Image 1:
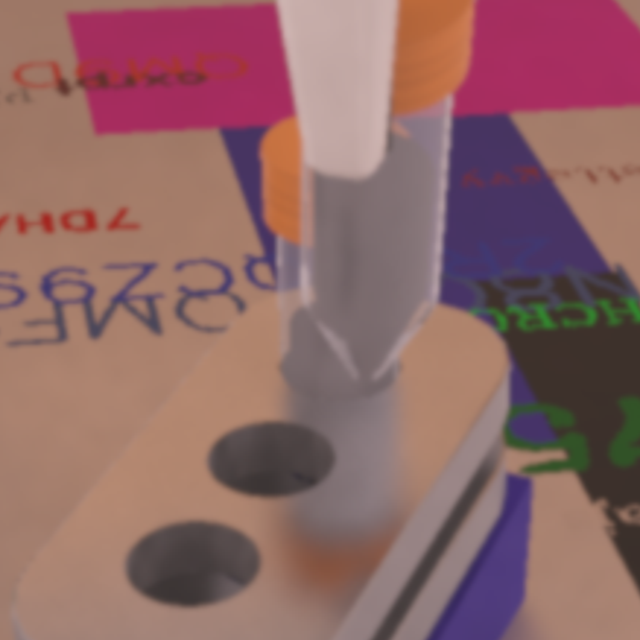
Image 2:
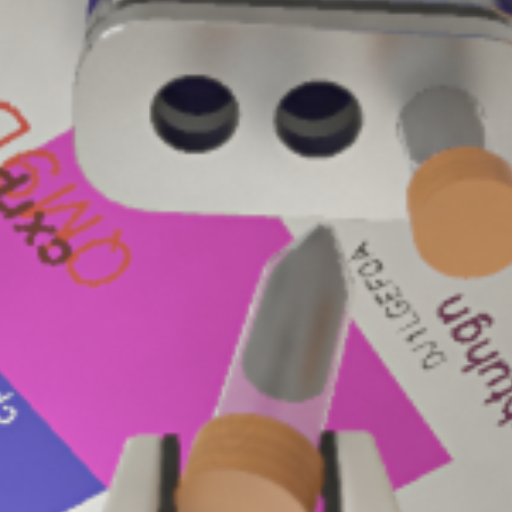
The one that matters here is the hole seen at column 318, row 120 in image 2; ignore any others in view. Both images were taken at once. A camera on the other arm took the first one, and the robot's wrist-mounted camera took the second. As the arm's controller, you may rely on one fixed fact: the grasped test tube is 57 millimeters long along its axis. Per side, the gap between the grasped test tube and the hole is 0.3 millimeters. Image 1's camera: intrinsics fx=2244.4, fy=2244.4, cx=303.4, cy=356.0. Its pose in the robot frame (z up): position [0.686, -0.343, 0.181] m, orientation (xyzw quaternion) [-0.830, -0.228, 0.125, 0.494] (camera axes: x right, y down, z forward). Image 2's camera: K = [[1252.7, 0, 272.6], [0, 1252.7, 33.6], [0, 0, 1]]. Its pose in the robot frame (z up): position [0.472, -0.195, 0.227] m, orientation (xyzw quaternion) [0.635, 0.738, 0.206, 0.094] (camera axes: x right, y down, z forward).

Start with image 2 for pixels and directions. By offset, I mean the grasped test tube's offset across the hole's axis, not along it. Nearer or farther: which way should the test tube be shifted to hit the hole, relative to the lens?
Nearer
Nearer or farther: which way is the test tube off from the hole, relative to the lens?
Farther
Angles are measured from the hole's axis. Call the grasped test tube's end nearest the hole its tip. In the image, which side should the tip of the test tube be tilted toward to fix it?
Left
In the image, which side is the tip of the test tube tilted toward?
Right
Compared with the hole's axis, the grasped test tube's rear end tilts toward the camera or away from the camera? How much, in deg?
Away, 5°
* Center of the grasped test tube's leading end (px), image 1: [366, 368]
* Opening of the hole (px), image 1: [271, 458]
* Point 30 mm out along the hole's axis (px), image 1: [262, 242]
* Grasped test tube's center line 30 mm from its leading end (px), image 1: [373, 181]
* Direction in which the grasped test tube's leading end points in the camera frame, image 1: [0.00, 0.65, 0.76]
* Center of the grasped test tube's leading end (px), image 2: [324, 229]
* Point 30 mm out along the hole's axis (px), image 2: [330, 217]
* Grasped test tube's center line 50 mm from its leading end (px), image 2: [254, 475]
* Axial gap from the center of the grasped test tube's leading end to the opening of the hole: 15.3 mm
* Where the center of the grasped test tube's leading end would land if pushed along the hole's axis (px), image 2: [319, 180]
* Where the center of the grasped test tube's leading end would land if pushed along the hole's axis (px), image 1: [367, 476]
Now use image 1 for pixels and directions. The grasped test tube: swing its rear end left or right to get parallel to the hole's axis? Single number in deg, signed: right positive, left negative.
-1
